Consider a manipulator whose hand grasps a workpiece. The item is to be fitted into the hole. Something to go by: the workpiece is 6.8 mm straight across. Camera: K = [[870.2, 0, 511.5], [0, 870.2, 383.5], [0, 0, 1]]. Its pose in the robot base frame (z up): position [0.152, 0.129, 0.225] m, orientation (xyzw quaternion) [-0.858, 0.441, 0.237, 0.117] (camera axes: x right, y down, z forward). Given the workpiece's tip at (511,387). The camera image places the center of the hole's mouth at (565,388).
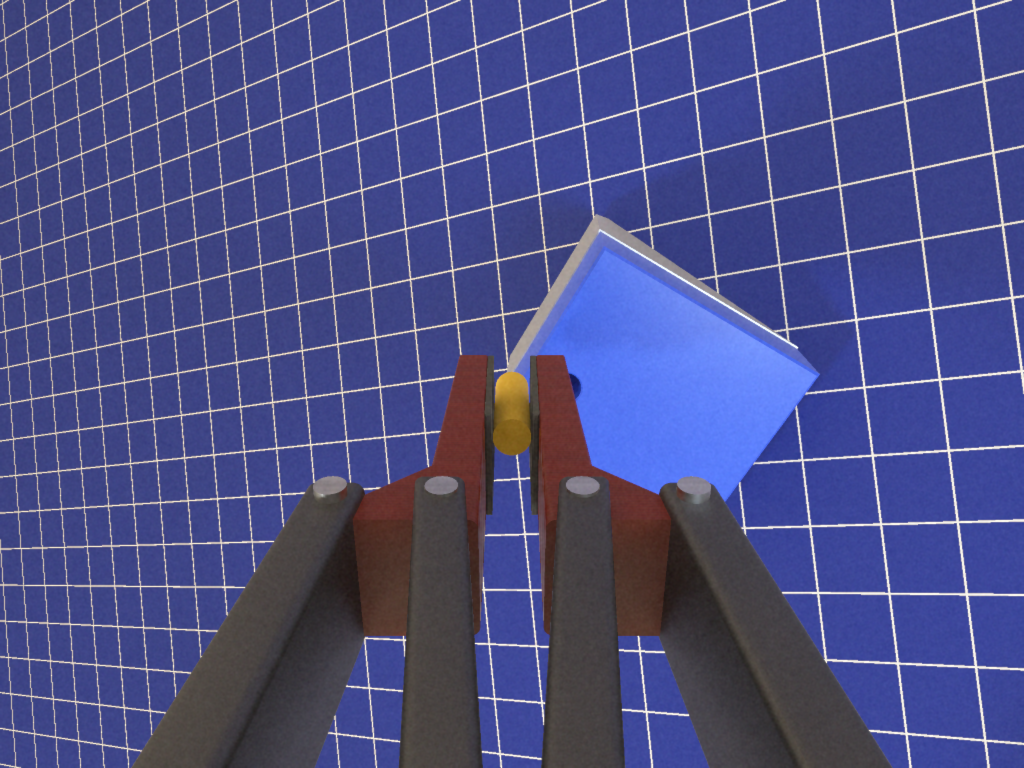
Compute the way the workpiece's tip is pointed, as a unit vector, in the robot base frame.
[-0.05, 0.56, -0.83]
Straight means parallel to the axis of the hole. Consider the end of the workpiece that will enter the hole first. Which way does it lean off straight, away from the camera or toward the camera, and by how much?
Away from the camera, 2°
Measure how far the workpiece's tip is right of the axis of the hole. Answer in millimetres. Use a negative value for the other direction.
-11.8
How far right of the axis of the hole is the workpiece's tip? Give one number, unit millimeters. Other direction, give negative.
-11.8
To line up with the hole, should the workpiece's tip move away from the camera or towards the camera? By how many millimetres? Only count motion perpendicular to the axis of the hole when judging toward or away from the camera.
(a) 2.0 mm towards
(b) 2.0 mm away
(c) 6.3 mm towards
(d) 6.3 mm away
d
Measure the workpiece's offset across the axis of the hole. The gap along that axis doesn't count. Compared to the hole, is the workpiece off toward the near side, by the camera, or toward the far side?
Toward the near side, 6.3 mm.
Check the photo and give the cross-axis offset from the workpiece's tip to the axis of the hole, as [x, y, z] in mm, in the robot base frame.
[-0.5, -11.3, -7.1]
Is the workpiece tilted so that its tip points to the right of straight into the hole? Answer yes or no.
no
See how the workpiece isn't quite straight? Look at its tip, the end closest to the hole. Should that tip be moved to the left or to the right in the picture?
Right
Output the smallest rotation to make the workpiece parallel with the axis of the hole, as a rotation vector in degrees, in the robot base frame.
[-2, -3, -2]
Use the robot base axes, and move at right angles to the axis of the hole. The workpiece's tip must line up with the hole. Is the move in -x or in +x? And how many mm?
-x, 0.5 mm
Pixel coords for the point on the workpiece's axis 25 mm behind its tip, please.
(511,428)
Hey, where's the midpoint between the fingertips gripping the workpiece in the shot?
(512,402)
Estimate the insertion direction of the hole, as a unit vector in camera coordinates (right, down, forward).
[0.06, -0.32, 0.95]
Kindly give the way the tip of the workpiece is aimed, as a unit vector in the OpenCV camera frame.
[0.00, -0.29, 0.96]
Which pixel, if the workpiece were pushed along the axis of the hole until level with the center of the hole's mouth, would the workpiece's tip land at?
(517,358)
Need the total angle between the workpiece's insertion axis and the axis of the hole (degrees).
4°
